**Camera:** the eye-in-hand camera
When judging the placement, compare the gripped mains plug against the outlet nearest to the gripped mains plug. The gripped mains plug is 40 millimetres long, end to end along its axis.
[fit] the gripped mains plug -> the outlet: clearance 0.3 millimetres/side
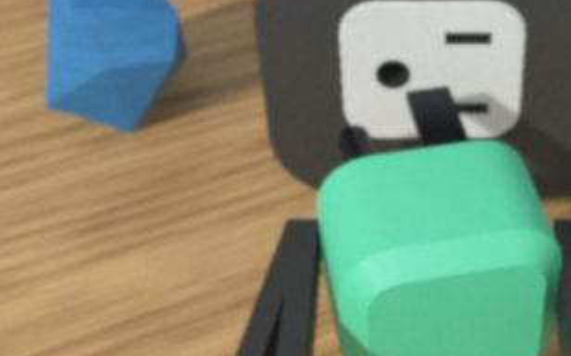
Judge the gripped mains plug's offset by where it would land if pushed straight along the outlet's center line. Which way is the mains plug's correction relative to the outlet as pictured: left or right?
Right
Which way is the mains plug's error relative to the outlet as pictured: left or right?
Left
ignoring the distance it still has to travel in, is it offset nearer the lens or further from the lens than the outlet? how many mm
further from the lens, 5 mm
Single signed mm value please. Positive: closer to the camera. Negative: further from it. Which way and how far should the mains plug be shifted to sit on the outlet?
5
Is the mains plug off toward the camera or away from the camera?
away from the camera
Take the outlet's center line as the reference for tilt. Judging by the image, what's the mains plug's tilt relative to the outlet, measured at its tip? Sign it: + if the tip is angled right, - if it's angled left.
-12°
